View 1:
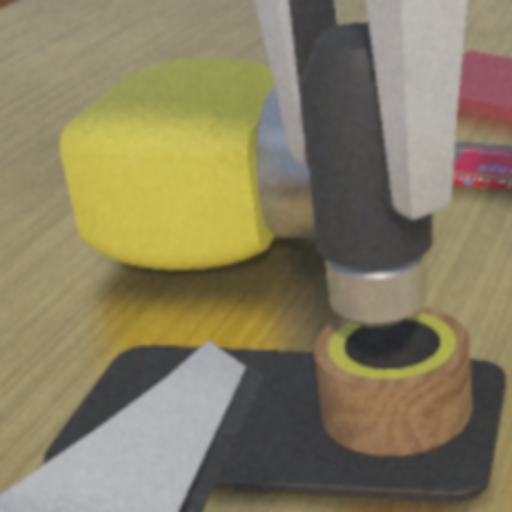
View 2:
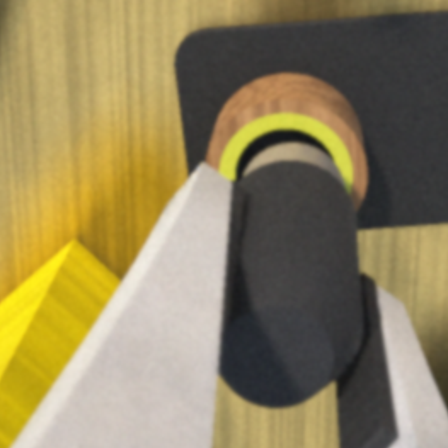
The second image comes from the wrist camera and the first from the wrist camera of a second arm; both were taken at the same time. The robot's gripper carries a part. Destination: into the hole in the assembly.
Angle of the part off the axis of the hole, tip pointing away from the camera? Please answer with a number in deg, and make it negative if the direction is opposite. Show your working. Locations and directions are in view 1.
If it were straight, the part would be seen about 60° from end-on
It's seen about 58° from end-on
Its tail end leans 60 - 58 = 2° toward the camera, so its tip points away from the camera
So: 2
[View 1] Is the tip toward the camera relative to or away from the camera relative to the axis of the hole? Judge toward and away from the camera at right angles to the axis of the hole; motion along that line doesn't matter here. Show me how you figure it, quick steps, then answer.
View 1: tip at [379, 308], hole at [392, 343]
View 2: tip at [293, 186], hole at [286, 176]
Let g be the gap along the axis, d the offset away from view 1's camera, and s the offset to the right in view 1
s ≈ -2.0 mm
In view 1 it looks 6.4 mm out along the axis: 0.85 g + 0.53 d = 6.4
In view 2 it looks 1.6 mm out along the axis: 0.4 g + 0.85 d + 0.34 s = 1.6
Solving: g = 8.3 mm, d = -1.2 mm
So: Toward
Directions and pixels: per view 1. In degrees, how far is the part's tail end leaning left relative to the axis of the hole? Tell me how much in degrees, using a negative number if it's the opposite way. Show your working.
Tip at [379, 308]
50 mm back along its center line: [362, 38]
If it were straight, that would be at [358, 35]
The difference has a component of 3.4 px right
At about 6.42 px/mm, that's 3.4 / 6.42 = 0.5 mm
Its tail end leans asin(0.5 / 50) = 1° that way, so its tip points left
So: -1
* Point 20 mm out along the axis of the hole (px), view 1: [385, 247]
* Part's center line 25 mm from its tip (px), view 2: [286, 255]
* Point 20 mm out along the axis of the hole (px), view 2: [282, 228]
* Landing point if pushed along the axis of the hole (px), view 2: [294, 167]
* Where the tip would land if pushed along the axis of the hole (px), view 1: [382, 347]
